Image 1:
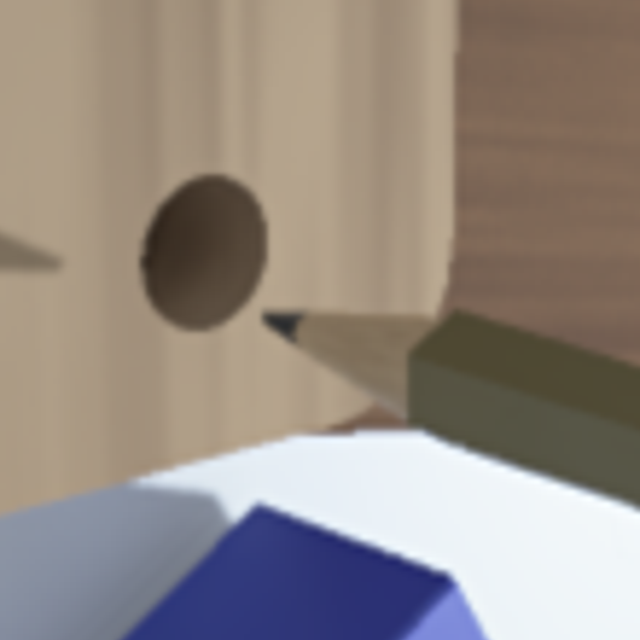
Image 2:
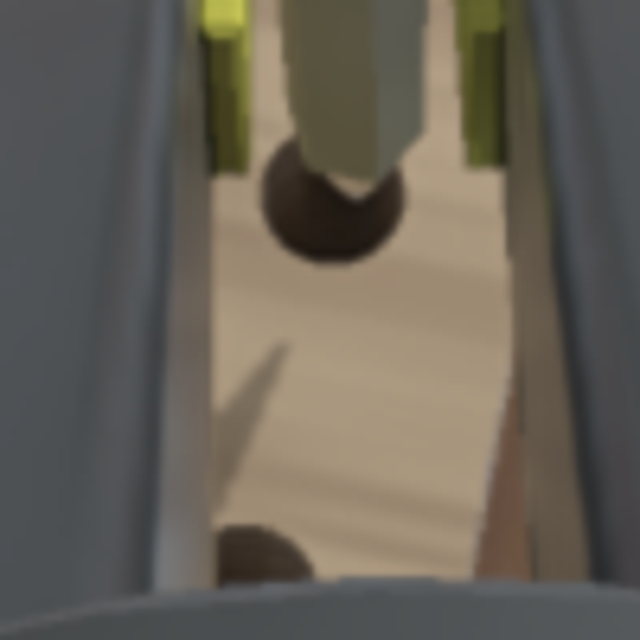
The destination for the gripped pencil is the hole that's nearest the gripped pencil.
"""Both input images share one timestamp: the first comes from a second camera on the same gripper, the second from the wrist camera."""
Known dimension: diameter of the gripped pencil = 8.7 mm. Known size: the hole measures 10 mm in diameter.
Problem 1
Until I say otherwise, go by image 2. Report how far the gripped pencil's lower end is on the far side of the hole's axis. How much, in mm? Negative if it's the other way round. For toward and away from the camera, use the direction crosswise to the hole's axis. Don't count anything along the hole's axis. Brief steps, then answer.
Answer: Image 2: leading end at (358, 193), hole at (332, 194)
Image 1: leading end at (266, 317), hole at (206, 253)
Let g be the gap along the axis, d the offset away from image 2's camera, and s the offset to the right in image 2
s ≈ 1.7 mm
In image 2 it looks 0.0 mm out along the axis: 0.28 g + 0.96 d - 0.01 s = 0.0
In image 1 it looks 4.4 mm out along the axis: 0.68 g + 0.59 d + 0.43 s = 4.4
Solving: g = 7.2 mm, d = -2.1 mm
Answer: -2.1
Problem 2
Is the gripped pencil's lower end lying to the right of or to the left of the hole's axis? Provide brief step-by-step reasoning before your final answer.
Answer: Leading end at (358, 193), hole at (332, 194)
Gap along the axis ≈ 7.2 mm
Pushed straight in, it lands at (358, 224)
Its miss has a component of 25.2 px right
Scale that way ≈ 14.74 px/mm
Offset = 25.2 / 14.74 = 1.7 mm
Answer: Right
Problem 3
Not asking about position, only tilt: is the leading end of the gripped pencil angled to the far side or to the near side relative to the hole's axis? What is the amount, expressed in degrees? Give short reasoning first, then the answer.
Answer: If it were straight, the gripped pencil would be seen about 17° from end-on
It's seen about 16° from end-on
Its tail end leans 17 - 16 = 1° to the near side, so its leading end points to the far side
Answer: Far side, 1°
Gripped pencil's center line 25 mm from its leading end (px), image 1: (566, 415)
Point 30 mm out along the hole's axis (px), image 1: (560, 367)
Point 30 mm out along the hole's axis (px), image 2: (328, 51)
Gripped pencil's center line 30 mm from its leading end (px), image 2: (353, 46)
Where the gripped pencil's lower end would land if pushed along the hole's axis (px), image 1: (185, 290)
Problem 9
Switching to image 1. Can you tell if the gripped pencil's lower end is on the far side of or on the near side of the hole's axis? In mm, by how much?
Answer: Near side, 0.7 mm
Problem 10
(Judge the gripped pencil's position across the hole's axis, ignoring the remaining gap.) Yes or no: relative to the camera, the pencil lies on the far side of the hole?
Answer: No
